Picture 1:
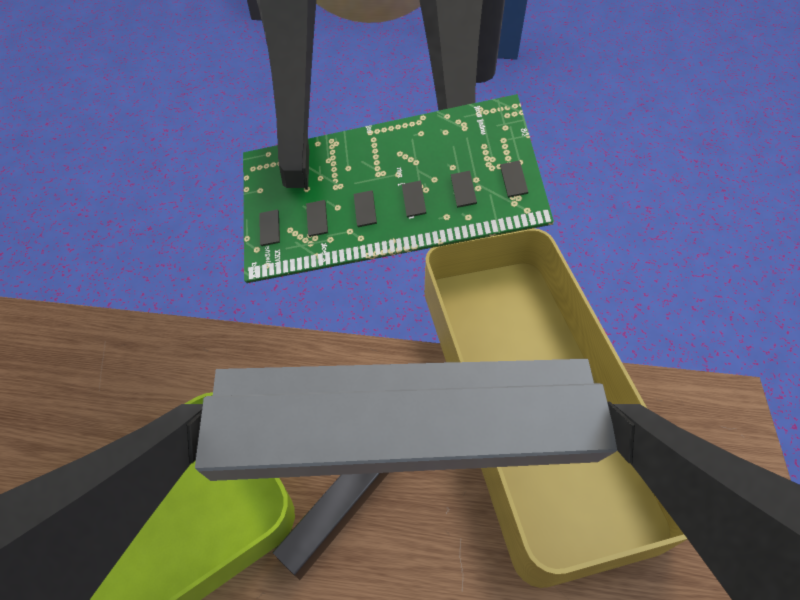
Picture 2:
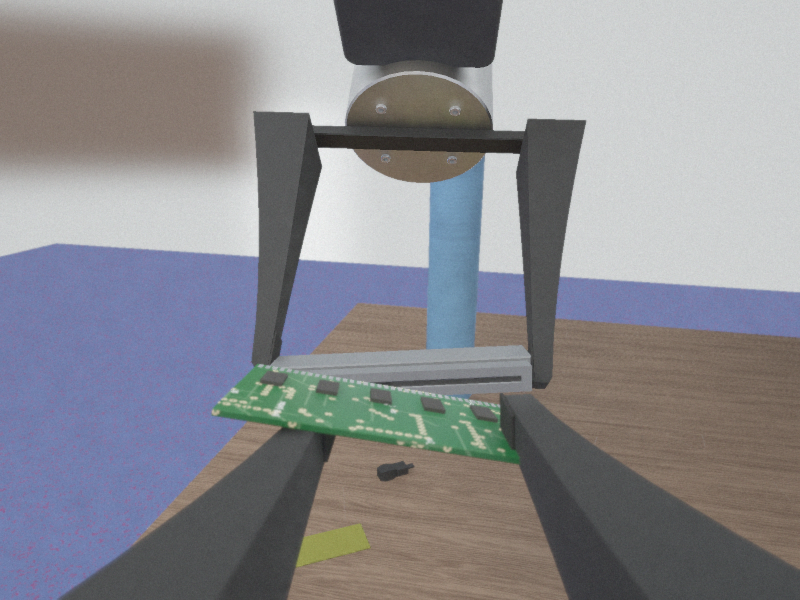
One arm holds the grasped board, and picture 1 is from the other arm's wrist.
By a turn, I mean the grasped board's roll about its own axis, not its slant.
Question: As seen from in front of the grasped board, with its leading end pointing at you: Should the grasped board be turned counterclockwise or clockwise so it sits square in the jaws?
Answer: Clockwise
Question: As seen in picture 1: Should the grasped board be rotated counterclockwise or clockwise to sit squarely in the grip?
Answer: Clockwise
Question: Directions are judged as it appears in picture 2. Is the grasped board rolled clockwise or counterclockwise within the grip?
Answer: Clockwise
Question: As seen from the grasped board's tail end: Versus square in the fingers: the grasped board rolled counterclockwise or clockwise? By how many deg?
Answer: 13° clockwise
